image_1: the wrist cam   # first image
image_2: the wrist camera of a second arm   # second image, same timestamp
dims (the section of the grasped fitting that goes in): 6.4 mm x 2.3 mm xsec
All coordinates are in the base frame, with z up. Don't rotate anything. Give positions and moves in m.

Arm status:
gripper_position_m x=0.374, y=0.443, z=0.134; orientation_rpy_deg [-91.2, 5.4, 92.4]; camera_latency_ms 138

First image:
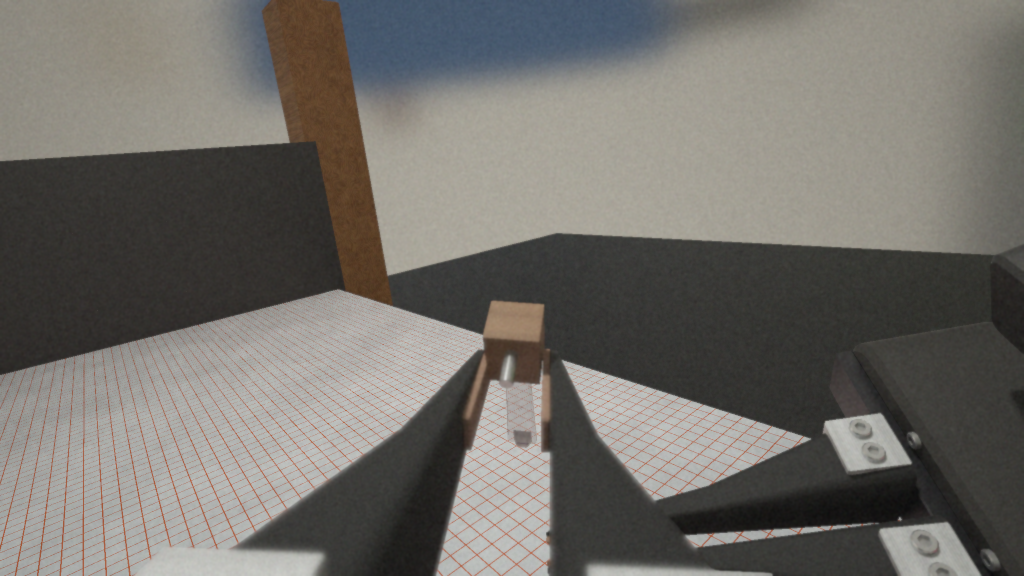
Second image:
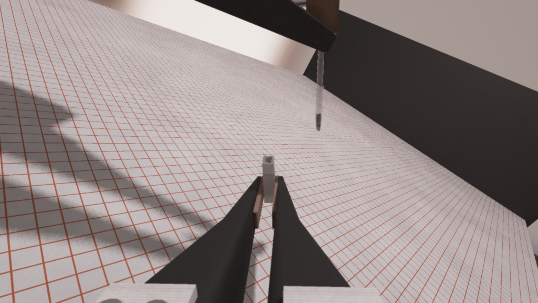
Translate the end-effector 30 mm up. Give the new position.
x=0.374, y=0.443, z=0.164
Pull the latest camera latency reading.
138 ms
